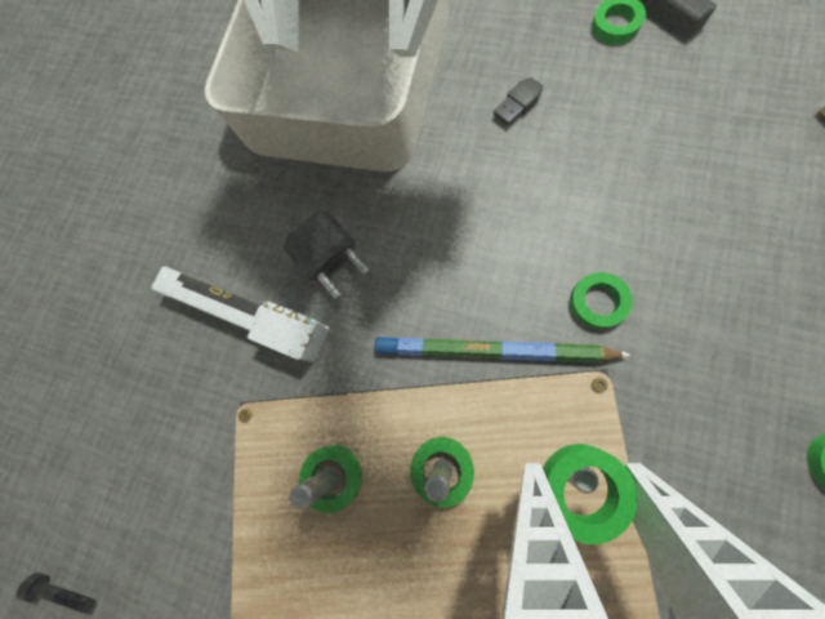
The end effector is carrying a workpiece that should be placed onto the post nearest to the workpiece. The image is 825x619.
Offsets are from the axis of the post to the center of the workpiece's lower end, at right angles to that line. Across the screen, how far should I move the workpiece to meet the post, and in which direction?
3.3 mm to the right

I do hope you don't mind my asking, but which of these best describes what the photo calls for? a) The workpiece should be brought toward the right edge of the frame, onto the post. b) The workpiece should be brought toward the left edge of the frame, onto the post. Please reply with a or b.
a

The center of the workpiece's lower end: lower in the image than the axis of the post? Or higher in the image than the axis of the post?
lower

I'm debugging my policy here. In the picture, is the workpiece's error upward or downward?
Downward

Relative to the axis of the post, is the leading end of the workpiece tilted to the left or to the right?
left

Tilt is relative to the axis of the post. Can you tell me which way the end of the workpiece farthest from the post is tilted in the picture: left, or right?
Right

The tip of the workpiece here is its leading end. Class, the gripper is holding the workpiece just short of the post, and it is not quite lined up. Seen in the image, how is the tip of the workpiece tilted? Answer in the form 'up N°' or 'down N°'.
up 4.9°

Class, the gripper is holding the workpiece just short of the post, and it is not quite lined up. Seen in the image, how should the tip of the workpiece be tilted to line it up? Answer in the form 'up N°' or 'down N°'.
down 4.9°
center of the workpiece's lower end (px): (581, 487)
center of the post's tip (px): (586, 480)
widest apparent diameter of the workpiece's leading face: 91 px
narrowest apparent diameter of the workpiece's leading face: 84 px
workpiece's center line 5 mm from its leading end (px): (588, 493)
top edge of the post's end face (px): (585, 470)
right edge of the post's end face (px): (596, 480)
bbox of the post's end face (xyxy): [576, 470, 596, 491]
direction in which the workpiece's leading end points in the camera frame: [0.00, 0.13, 0.99]
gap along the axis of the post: 5.3 mm
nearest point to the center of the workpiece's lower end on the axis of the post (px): (591, 484)
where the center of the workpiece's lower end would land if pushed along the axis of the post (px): (576, 483)
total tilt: 9.1°
